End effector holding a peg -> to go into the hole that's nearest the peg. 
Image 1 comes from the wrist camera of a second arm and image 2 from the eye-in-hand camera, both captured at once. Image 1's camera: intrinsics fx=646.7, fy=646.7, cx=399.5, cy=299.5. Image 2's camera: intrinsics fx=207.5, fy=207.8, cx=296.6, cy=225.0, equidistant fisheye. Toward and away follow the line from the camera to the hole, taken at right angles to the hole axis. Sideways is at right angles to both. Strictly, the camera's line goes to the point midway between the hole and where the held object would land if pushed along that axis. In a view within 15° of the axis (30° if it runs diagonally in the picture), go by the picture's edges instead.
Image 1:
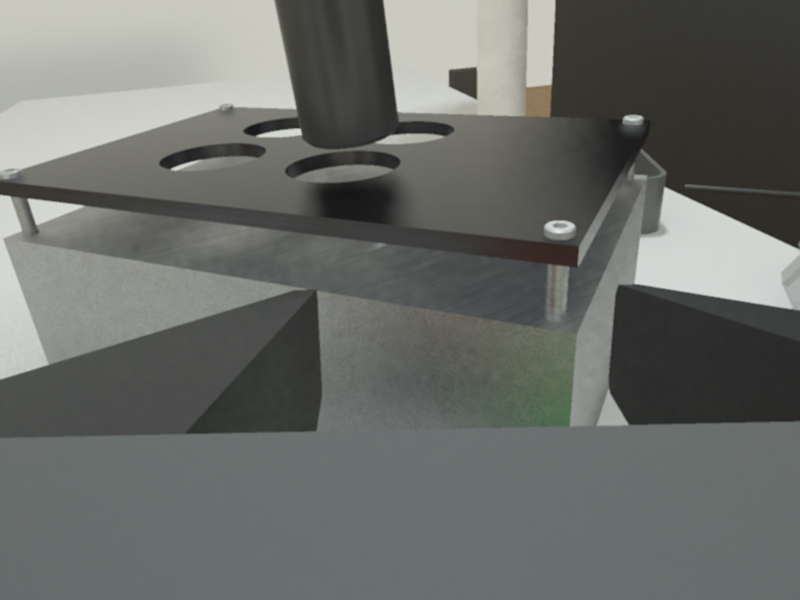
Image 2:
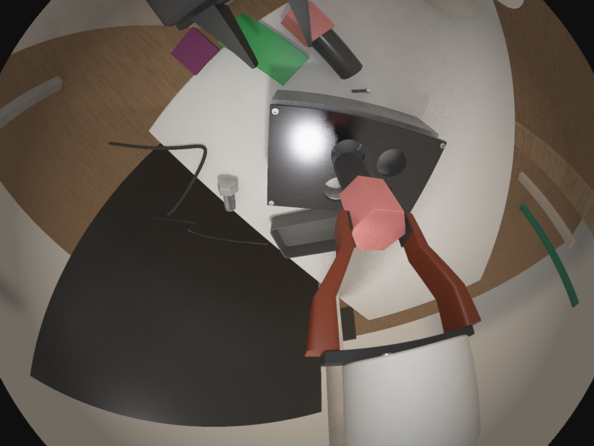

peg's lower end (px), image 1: [351, 135]
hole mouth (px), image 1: [343, 165]
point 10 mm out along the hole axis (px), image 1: [339, 134]
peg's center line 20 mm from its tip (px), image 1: [341, 71]
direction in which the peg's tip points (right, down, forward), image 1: [0.12, 0.85, 0.50]
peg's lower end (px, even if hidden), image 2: [348, 165]
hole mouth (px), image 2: [348, 155]
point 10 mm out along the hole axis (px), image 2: [350, 159]
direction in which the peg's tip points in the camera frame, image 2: [-0.03, -0.68, 0.74]
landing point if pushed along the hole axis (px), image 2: [346, 161]
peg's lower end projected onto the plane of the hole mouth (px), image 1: [353, 159]

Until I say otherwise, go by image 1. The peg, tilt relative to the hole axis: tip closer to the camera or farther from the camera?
farther

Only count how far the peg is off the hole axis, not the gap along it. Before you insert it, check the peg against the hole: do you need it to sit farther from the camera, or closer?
Closer

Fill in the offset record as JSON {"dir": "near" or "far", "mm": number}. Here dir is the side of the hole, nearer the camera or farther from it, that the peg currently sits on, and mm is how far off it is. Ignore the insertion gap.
{"dir": "far", "mm": 6.8}

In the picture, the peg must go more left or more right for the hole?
More left

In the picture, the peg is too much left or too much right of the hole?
Too much right

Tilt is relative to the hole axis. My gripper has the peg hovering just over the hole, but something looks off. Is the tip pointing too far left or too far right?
Too far right.

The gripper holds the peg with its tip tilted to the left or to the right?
The tip is tilted to the right.

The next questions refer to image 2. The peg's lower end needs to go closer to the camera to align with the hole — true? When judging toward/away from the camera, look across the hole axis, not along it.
yes

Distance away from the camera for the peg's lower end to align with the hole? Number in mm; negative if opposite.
-6.7
